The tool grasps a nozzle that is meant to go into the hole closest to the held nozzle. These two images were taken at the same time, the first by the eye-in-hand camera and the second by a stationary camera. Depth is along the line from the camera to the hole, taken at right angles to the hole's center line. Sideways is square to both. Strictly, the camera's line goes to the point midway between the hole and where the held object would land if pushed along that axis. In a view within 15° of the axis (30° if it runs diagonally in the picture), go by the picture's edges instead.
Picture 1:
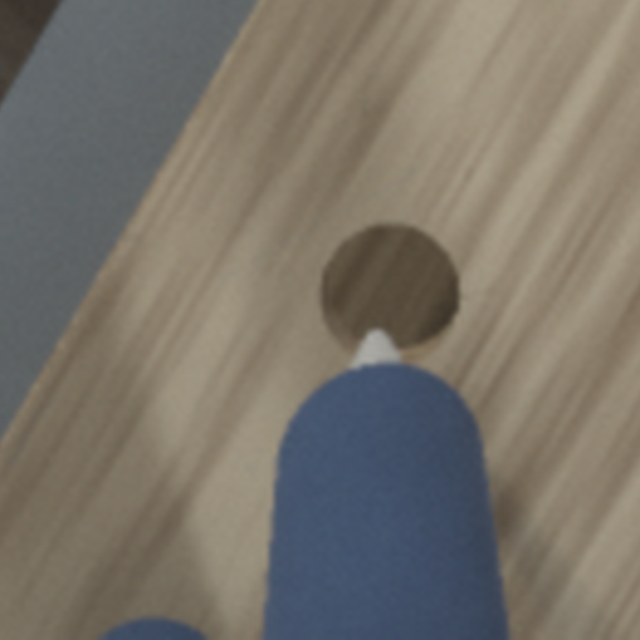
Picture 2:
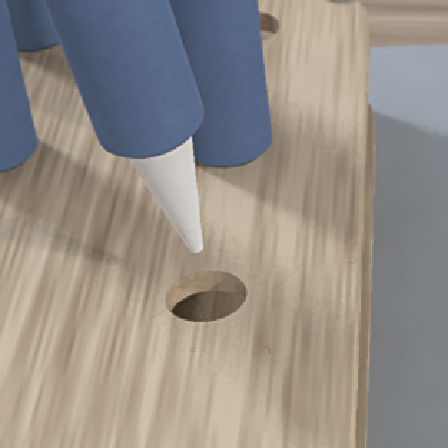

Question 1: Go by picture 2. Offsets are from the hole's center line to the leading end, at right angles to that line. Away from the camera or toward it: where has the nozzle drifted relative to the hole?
Away from it
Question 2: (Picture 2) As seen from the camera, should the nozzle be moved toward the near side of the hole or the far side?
near
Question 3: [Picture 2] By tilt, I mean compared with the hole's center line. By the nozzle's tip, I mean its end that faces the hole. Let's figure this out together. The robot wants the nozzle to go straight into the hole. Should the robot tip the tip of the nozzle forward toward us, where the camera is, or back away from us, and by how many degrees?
Forward toward us, 2 degrees.
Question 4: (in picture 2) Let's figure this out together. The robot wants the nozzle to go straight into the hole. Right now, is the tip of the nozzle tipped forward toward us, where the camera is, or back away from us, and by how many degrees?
Back away from us, 2 degrees.
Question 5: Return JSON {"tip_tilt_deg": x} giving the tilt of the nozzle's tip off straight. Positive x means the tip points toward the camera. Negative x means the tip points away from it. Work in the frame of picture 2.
{"tip_tilt_deg": -2}
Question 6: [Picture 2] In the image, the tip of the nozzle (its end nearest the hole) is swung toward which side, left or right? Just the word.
right
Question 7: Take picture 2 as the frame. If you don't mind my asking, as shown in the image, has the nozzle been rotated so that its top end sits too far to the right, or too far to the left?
Its top end sits 9° too far to the left.
